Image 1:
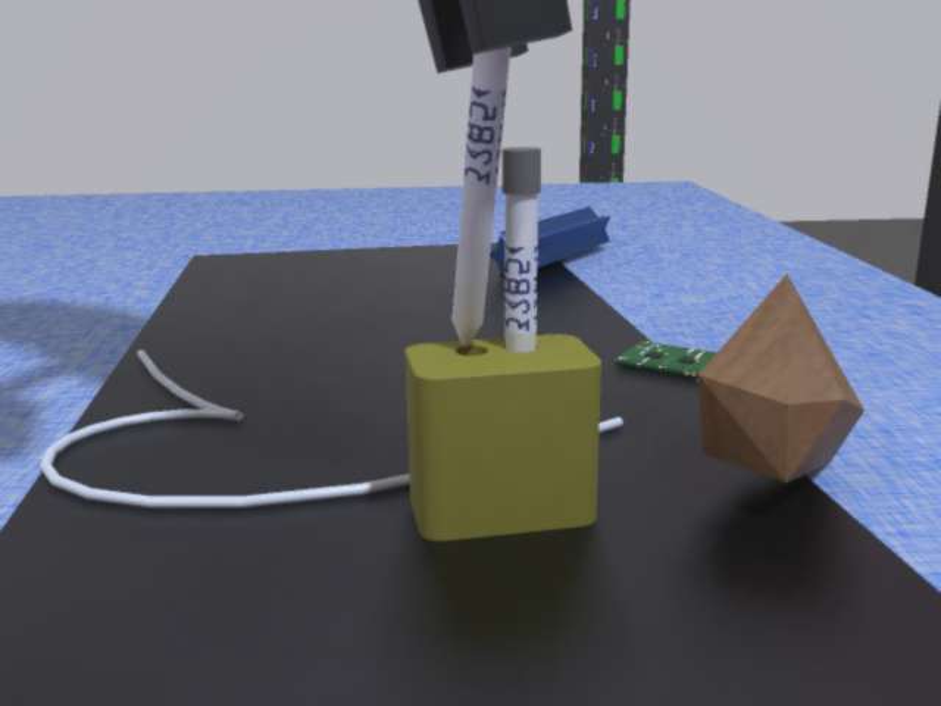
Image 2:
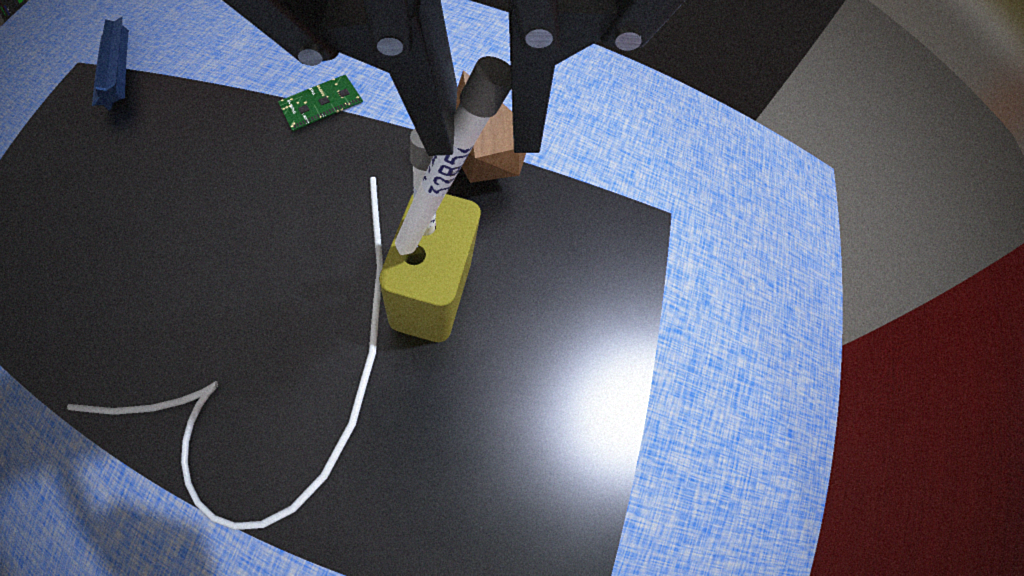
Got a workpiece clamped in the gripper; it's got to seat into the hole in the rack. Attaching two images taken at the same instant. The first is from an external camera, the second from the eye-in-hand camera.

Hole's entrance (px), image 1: [471, 350]
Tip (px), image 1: [465, 344]
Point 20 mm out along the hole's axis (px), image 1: [470, 279]
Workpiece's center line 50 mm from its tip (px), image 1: [481, 174]
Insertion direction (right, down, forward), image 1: [0.02, 0.95, 0.31]
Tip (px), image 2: [401, 252]
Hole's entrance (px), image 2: [414, 254]
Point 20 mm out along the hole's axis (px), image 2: [413, 228]
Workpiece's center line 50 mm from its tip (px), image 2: [436, 181]
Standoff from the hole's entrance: 0.4 mm
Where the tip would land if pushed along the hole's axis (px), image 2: [401, 253]
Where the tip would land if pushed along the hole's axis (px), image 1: [465, 345]
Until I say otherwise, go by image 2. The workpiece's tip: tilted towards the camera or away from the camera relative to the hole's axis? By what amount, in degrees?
Away, 2.9°
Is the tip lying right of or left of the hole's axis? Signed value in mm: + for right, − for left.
-4.8
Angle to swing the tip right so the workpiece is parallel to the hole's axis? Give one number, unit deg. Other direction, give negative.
14.5
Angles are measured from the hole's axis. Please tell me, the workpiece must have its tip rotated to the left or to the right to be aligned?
To the right.
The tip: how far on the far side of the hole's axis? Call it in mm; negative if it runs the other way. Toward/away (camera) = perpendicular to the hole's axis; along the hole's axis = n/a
1.1
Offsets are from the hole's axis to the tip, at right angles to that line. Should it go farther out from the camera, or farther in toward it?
Farther in toward the camera, 1.1 mm.
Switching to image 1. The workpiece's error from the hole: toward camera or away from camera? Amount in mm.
Away from camera, 4.7 mm.
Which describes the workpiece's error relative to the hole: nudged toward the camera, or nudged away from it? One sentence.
It's nudged away from the camera.
